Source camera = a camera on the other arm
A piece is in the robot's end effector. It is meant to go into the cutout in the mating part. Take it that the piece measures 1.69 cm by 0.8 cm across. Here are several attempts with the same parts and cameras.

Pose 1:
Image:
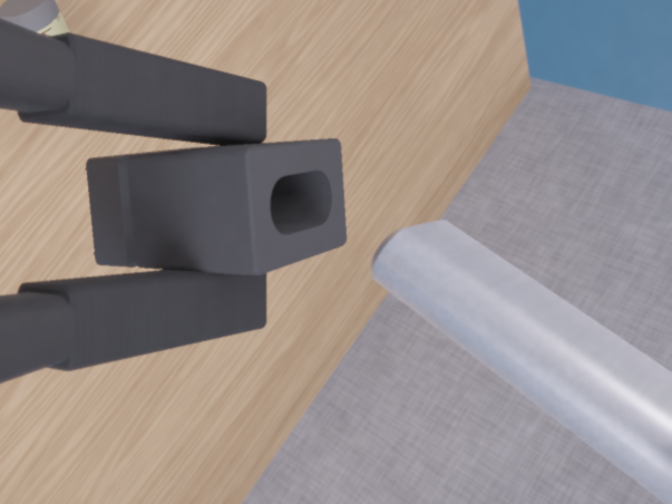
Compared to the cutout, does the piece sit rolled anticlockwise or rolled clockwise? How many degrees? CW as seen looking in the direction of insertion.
2 degrees clockwise
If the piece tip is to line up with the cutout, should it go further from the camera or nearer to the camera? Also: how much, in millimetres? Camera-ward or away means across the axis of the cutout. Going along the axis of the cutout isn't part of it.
3 mm further
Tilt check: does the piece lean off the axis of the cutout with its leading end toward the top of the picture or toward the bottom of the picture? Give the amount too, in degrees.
33 degrees up
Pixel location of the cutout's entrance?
[302, 201]

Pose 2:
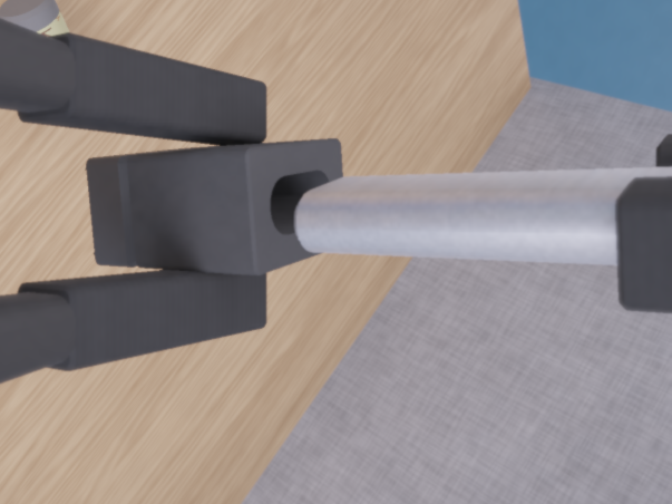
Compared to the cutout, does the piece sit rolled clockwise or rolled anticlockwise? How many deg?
6 degrees anticlockwise
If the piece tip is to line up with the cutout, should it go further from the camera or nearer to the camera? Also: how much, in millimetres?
5 mm further
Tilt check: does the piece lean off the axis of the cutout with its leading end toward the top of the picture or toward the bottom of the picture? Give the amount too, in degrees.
0 degrees
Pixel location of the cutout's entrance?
[302, 201]

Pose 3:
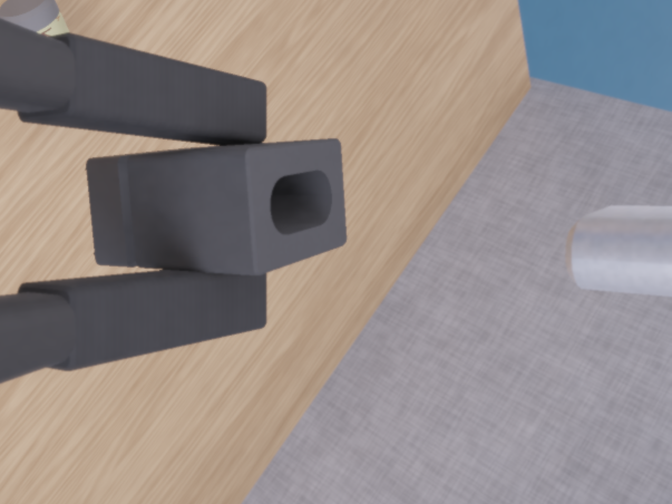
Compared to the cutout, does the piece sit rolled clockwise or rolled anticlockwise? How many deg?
0 degrees
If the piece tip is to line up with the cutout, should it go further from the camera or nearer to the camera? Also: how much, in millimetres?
1 mm nearer
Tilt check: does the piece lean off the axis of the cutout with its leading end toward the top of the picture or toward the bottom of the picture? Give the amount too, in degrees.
1 degree up
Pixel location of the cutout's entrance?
[302, 201]

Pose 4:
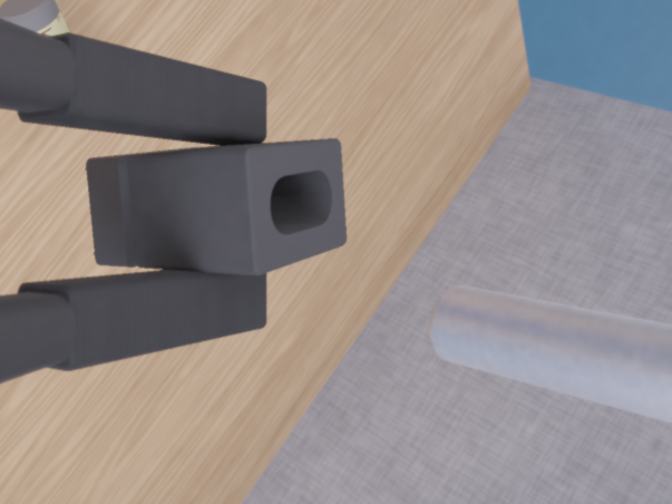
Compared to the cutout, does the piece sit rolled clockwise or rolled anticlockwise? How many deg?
17 degrees clockwise
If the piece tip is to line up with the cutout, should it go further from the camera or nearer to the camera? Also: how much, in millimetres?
10 mm further
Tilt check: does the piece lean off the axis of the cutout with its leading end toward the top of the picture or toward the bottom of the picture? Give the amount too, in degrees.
6 degrees up
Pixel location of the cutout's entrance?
[302, 201]

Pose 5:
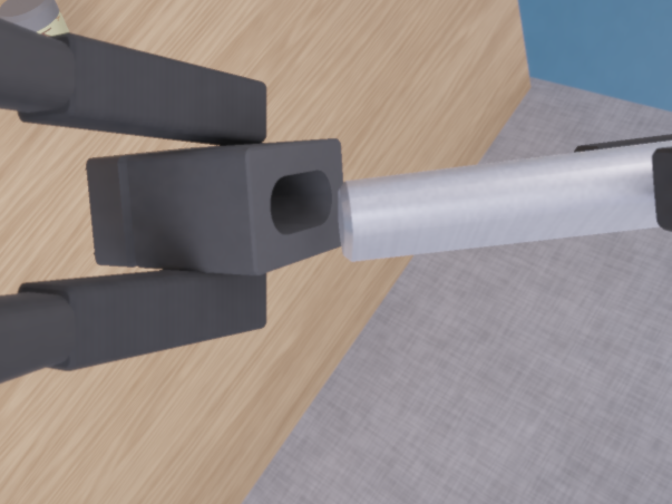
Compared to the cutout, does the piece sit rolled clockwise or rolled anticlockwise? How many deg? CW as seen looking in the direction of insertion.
28 degrees clockwise
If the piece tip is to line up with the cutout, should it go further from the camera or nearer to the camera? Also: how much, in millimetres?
1 mm nearer
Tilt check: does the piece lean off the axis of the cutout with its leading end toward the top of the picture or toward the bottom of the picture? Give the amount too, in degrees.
7 degrees down
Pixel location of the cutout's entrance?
[302, 201]

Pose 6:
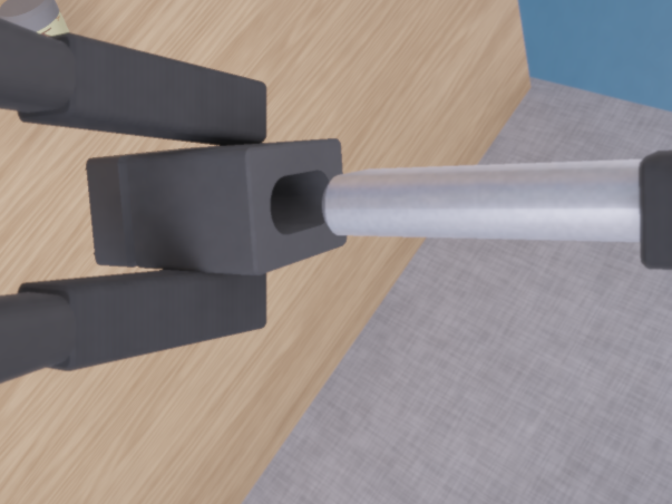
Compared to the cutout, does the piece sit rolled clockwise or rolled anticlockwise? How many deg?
0 degrees
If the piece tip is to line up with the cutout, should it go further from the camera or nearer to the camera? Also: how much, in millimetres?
0 mm
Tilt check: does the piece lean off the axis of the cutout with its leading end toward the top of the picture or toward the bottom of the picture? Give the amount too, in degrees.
0 degrees
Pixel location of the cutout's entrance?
[302, 201]

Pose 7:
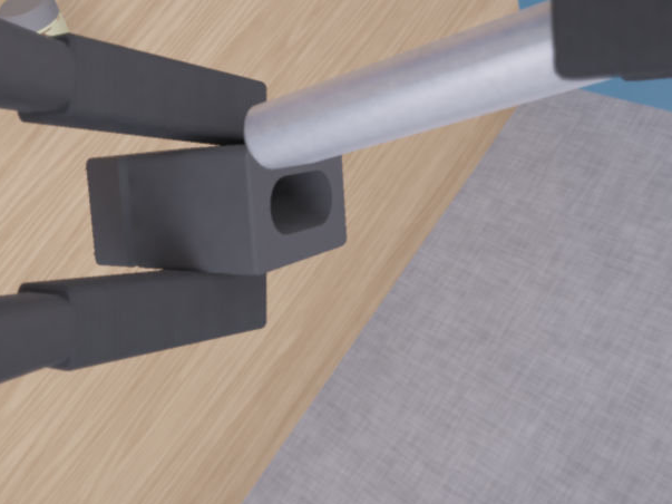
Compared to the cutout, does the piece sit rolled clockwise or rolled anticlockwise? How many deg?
0 degrees
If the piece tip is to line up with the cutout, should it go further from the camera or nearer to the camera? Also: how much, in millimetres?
12 mm further
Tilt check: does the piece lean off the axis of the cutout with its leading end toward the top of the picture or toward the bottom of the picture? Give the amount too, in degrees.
11 degrees down
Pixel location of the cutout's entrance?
[302, 201]
